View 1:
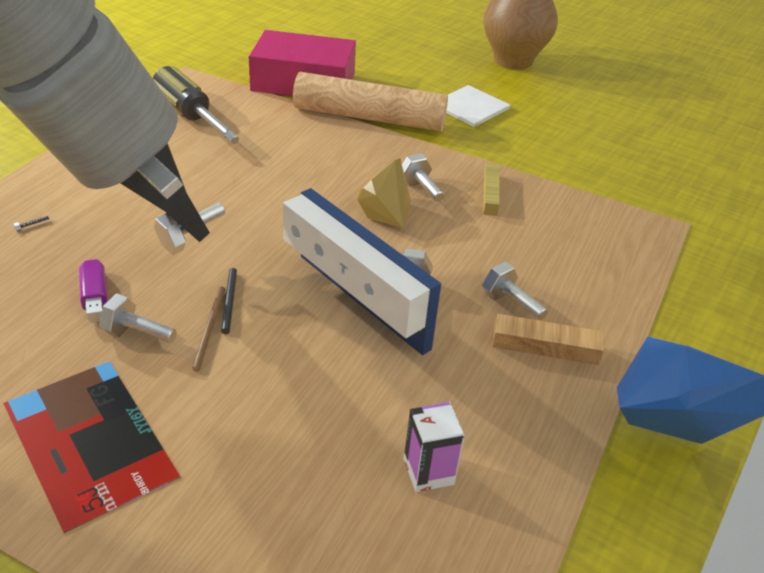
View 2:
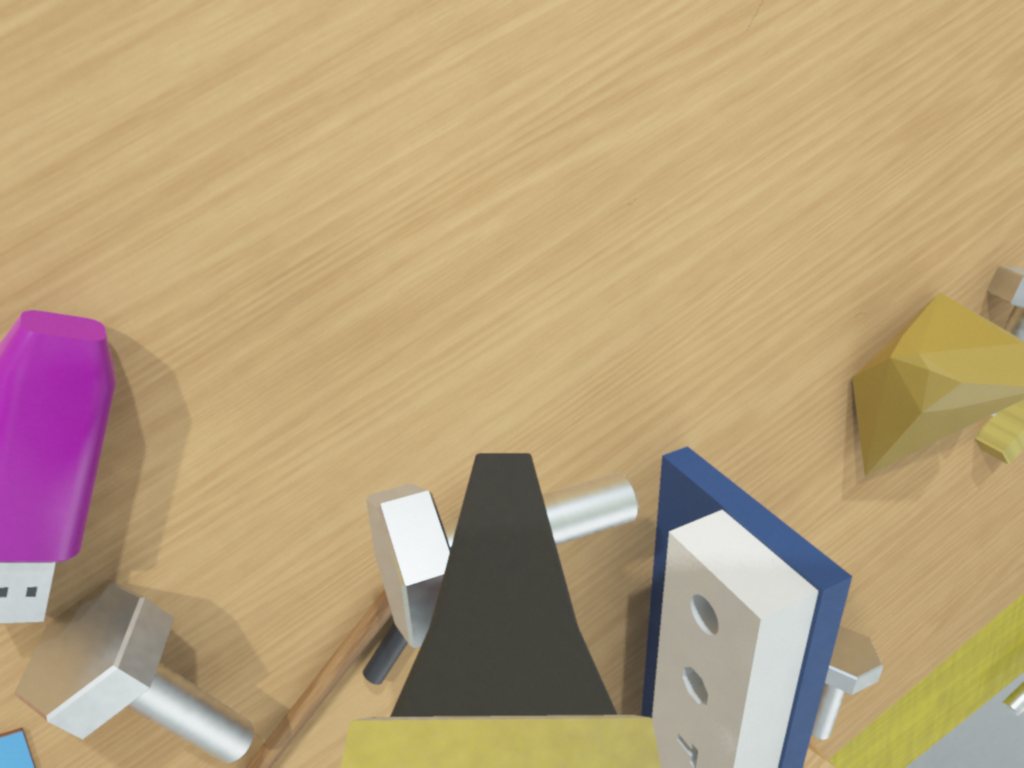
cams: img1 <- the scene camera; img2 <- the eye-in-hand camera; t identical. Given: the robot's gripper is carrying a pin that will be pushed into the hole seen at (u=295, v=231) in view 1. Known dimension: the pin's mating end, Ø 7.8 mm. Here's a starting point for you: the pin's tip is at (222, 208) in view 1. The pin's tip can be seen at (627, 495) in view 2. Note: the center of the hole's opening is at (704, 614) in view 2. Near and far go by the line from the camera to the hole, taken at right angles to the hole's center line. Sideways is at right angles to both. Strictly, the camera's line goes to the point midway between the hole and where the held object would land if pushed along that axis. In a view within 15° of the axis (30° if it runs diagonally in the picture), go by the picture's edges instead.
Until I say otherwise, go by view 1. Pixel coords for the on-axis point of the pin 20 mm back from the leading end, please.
(192, 223)
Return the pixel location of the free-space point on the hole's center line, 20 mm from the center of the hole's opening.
(266, 245)
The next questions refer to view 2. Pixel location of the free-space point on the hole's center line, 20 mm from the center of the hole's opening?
(619, 654)
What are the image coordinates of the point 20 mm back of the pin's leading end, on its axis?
(508, 531)
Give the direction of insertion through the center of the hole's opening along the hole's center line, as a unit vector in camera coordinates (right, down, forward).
[0.89, -0.26, 0.38]
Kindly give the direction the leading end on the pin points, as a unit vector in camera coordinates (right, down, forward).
[0.92, -0.22, 0.32]
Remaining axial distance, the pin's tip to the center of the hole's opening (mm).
22.2 mm
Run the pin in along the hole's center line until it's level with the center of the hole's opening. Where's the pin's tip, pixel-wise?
(737, 454)
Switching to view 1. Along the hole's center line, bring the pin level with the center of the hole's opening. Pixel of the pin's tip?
(253, 195)
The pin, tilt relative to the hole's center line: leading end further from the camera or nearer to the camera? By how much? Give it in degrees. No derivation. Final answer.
nearer, 3.2°
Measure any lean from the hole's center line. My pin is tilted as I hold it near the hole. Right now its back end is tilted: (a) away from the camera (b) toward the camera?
a
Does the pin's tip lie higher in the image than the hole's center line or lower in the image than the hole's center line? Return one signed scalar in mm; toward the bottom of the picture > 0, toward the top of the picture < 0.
-28.9
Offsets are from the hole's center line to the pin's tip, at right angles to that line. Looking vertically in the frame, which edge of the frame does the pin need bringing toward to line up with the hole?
The bottom edge
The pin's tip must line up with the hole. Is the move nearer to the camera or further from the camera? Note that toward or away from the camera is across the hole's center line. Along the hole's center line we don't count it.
nearer
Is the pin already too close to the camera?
No
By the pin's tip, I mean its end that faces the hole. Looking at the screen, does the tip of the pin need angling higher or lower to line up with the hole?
Lower
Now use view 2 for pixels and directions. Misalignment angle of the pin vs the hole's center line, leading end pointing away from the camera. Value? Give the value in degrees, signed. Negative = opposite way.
-2.7
